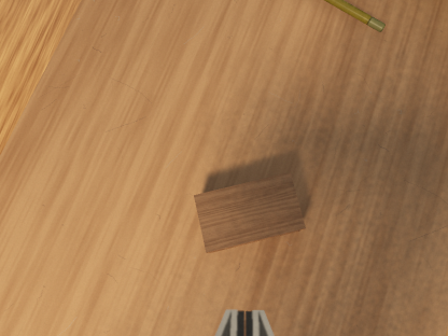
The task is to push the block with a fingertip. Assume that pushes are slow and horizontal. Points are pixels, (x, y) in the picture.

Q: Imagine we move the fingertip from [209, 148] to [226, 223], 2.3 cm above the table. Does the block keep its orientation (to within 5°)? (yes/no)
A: no
